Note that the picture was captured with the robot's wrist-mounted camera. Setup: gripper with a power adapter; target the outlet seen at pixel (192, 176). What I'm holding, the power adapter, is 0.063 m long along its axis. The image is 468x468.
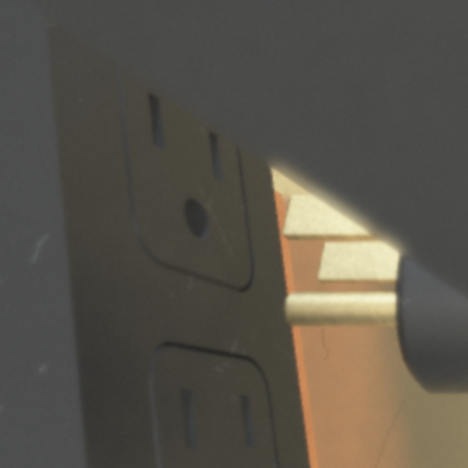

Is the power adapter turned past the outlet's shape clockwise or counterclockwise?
clockwise

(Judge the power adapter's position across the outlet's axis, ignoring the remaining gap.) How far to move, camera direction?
5.6 mm toward the camera.

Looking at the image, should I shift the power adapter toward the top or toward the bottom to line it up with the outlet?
Shift it toward the top of the image.

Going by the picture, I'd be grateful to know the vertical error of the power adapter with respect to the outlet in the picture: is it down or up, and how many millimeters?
Down, 15.4 mm

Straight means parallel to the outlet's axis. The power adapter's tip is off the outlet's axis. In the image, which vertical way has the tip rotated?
Up
